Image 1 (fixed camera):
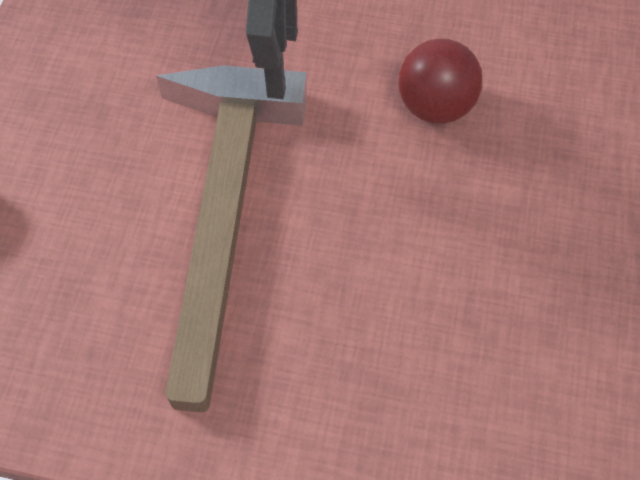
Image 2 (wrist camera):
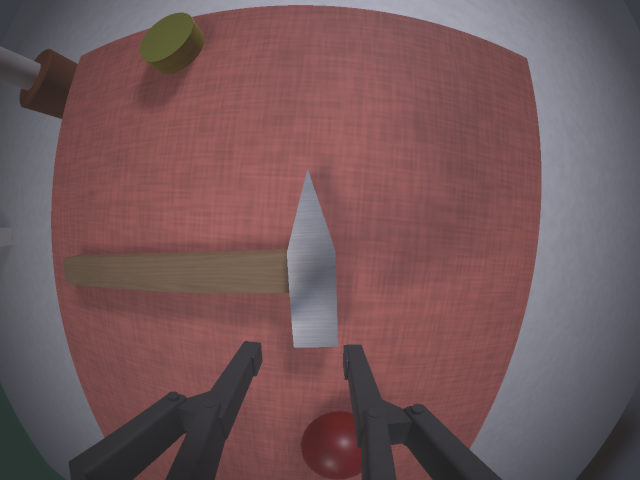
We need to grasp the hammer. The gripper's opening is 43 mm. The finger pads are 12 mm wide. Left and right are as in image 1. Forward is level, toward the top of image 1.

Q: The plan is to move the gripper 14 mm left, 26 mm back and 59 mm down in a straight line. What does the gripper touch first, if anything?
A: The hammer
